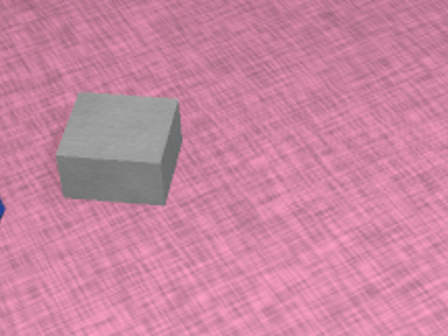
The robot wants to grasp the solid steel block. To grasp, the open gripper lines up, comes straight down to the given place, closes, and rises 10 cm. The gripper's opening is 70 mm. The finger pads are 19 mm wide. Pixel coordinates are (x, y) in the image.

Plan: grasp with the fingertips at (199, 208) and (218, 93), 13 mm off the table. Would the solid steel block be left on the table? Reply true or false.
true
